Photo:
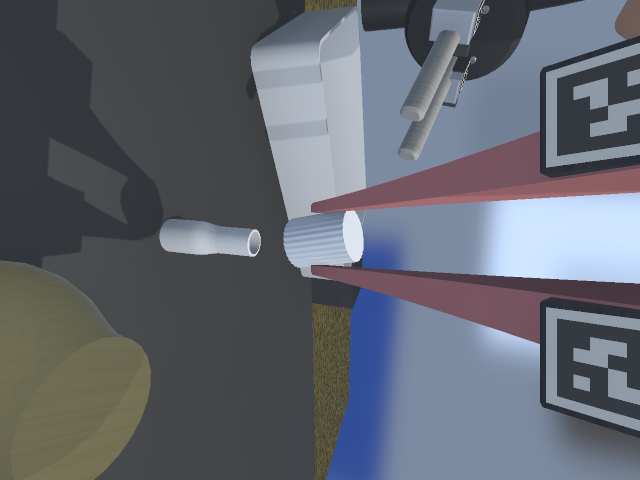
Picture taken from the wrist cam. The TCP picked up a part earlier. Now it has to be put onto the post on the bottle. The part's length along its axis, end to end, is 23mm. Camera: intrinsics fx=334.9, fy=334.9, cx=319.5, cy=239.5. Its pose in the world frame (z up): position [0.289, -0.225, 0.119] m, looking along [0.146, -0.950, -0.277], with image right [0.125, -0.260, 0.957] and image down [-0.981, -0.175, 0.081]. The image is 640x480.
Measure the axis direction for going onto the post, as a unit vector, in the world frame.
[0.00, 0.00, -1.00]

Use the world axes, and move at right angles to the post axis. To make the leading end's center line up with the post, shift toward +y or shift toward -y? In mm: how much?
-y, 21.1 mm

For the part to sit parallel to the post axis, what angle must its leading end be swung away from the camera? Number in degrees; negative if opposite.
-12

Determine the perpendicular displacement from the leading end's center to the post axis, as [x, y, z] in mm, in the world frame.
[1.1, -21.1, 0.0]

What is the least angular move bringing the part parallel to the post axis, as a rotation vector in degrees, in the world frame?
[13, -9, 0]

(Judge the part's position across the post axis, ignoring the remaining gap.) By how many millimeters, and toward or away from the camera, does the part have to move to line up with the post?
21.1 mm away from the camera.

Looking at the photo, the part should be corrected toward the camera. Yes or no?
No
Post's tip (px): (254, 242)
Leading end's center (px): (297, 242)
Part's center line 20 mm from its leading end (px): (345, 236)
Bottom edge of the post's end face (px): (253, 256)
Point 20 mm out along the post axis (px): (294, 246)
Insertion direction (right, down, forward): [-0.96, -0.08, 0.28]
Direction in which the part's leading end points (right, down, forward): [-0.88, 0.12, 0.46]
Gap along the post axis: 28.6 mm
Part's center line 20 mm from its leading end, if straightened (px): (348, 247)
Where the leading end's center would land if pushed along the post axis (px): (231, 236)
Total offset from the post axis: 21.1 mm
